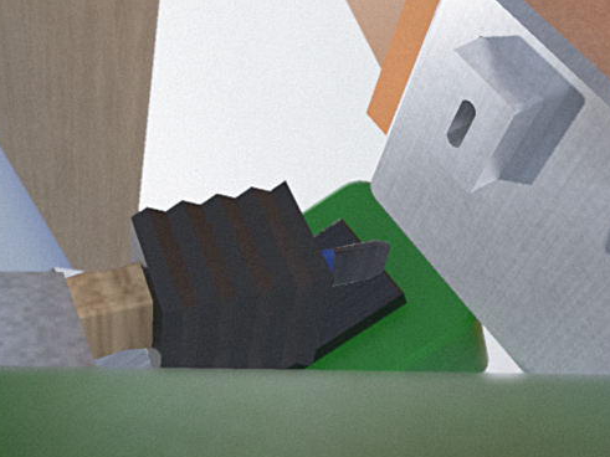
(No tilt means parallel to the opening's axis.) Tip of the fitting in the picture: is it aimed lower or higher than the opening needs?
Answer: lower
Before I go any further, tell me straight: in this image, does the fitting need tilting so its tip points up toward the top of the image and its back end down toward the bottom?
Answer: Yes
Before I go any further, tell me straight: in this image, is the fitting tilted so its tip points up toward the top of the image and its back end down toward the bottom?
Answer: No
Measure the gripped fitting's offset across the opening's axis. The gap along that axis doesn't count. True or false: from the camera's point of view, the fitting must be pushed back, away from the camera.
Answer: False
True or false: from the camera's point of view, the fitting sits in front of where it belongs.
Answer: False
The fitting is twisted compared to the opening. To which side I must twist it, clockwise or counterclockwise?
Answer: Clockwise
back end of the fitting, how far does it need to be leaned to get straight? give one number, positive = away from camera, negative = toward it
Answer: -5°
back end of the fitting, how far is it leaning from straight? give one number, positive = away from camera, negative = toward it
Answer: +5°
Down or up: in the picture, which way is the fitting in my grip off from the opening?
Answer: down
